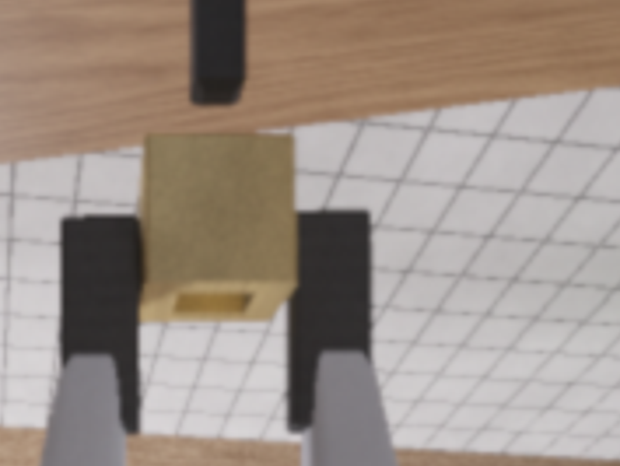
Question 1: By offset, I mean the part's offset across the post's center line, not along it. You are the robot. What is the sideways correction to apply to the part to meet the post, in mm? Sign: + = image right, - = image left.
+0.9 mm
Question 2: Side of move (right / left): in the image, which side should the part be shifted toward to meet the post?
Right
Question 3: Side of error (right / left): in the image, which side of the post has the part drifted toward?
Left
